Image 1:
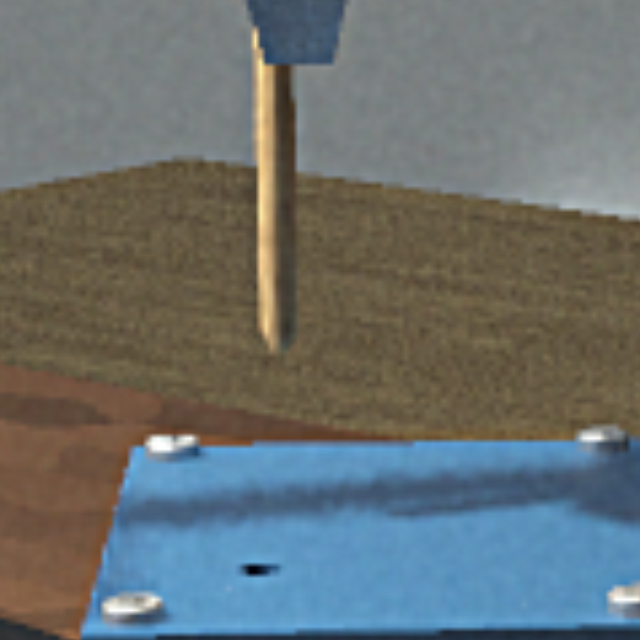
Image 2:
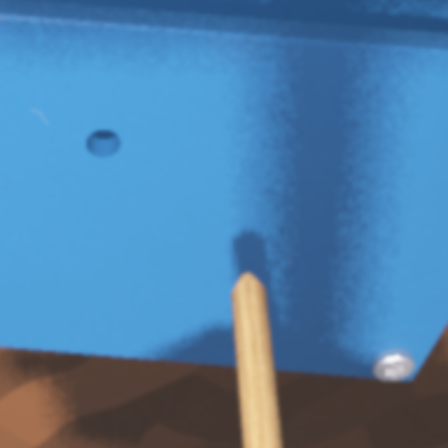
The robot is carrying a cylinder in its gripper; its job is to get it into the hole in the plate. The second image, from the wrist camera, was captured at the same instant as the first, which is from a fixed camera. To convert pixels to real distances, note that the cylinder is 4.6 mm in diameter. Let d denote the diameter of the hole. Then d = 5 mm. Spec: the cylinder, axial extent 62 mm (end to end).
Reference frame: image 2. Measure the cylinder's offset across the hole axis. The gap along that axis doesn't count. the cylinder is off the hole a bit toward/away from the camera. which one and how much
away, 6.0 mm
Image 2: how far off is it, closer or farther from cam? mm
farther, 6.0 mm
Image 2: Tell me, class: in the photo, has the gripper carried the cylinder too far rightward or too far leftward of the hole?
It has carried it too far rightward.
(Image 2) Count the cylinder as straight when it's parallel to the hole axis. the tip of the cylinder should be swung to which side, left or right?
right
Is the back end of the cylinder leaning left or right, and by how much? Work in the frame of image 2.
Right, 2°
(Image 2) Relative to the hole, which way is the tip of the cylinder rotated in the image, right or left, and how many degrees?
Left, 2 degrees
